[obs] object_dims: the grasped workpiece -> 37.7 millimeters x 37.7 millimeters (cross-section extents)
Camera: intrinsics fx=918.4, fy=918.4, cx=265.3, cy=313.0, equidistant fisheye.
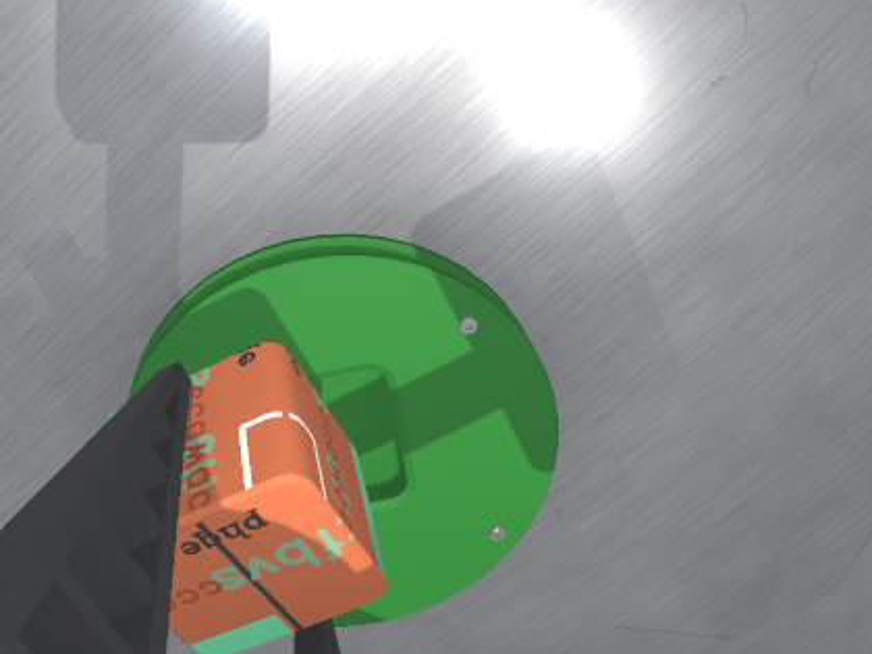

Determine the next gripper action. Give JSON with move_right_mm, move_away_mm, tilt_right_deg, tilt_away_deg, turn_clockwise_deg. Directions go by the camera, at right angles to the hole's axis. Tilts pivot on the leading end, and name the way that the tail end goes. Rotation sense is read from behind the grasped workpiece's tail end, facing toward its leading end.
{"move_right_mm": 18.7, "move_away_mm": 31.2, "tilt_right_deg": -6, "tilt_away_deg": -13, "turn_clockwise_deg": 15}
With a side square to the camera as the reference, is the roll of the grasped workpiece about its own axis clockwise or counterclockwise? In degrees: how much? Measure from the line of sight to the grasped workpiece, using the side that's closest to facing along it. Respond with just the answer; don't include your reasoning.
counterclockwise, 25 degrees
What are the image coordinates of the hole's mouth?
[321, 451]
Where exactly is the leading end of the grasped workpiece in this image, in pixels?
[234, 440]
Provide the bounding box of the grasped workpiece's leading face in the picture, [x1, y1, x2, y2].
[101, 337, 358, 526]
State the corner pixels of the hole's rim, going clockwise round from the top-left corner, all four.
[225, 400], [385, 367], [410, 497], [263, 526]
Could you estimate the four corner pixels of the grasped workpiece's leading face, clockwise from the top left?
[101, 418], [274, 337], [358, 459], [200, 526]
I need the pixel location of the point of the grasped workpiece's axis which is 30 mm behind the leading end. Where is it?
[247, 566]
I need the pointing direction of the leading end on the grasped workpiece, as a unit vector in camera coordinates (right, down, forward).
[-0.10, -0.59, 0.80]
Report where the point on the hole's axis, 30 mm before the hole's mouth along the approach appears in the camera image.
[327, 523]
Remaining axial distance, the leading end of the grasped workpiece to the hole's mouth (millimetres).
45.0 mm
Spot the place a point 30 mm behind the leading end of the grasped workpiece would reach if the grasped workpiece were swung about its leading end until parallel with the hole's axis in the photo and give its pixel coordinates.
[226, 538]
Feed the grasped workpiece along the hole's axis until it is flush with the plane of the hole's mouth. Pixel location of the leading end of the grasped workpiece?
[241, 338]
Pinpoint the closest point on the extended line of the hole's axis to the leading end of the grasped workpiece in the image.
[330, 566]
